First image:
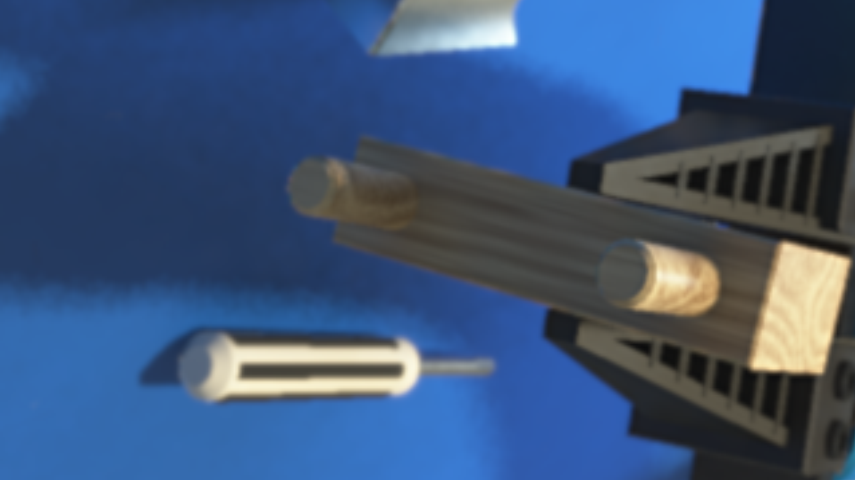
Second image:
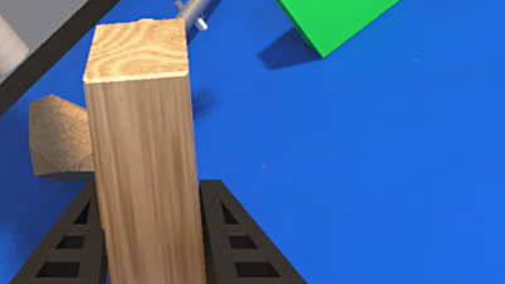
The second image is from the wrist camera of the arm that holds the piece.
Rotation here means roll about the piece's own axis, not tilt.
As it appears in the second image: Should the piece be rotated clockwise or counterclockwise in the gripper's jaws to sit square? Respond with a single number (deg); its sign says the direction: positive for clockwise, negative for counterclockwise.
5

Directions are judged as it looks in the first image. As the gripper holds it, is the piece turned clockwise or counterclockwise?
clockwise

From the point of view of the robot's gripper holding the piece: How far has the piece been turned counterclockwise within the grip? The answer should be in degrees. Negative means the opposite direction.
5
